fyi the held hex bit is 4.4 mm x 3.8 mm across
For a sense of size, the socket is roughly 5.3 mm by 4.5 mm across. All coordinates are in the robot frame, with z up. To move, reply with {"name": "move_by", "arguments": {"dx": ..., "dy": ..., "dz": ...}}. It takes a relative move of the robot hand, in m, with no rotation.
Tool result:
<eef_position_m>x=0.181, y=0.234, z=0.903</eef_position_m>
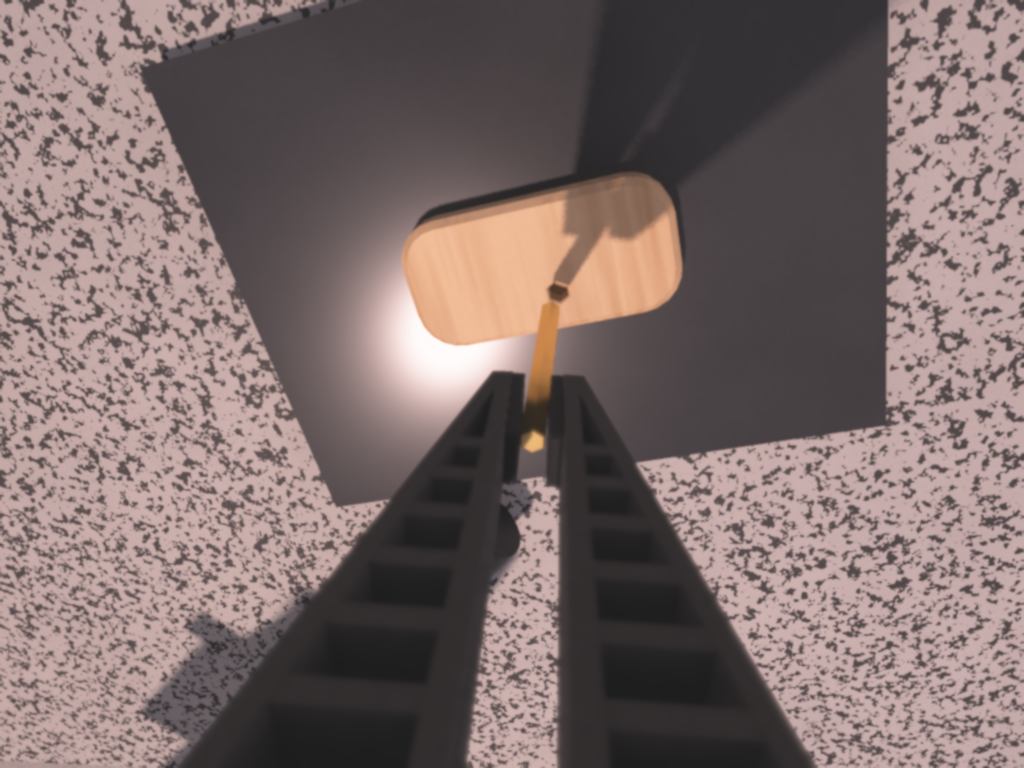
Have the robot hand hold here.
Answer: {"name": "move_by", "arguments": {"dx": 0.000, "dy": 0.000, "dz": 0.000}}
